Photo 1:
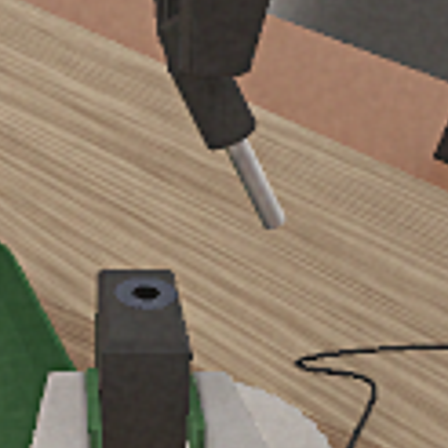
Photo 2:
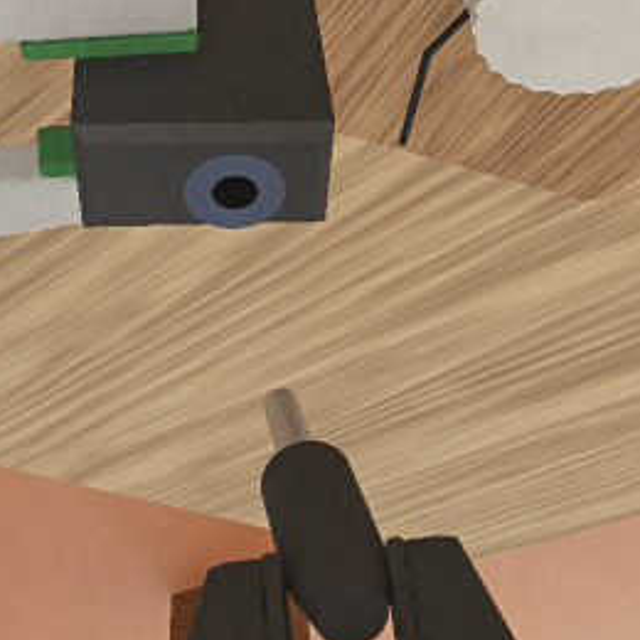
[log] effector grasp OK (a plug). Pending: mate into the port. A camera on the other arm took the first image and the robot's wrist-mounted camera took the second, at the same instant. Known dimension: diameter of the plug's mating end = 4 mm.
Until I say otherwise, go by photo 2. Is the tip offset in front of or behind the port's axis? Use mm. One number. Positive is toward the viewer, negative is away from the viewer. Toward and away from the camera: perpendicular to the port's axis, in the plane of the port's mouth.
-22.5

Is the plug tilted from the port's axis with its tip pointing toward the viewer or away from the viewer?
Away

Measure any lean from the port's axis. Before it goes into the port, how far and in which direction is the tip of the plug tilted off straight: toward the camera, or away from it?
28° away from the camera

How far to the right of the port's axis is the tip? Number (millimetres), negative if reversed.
2.9

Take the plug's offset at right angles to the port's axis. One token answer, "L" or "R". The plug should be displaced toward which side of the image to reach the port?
L

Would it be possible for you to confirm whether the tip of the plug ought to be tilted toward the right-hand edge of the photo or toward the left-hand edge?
It ought to be tilted toward the right-hand edge.
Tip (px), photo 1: (275, 225)
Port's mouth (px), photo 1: (145, 293)
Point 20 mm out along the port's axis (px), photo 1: (150, 185)
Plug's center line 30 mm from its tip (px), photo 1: (200, 72)
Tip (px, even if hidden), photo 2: (279, 402)
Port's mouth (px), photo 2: (235, 192)
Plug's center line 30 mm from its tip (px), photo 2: (330, 550)
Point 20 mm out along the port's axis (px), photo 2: (245, 343)
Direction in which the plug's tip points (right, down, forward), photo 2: [-0.20, -0.32, 0.93]
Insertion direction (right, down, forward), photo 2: [-0.11, -0.73, 0.67]
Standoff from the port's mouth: 10.5 mm
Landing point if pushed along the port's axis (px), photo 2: (272, 329)
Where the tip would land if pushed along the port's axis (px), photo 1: (270, 279)

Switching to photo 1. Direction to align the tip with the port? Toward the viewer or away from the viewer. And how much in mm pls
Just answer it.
Toward, 8.7 mm

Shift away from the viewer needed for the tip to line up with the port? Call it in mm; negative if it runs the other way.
-8.7
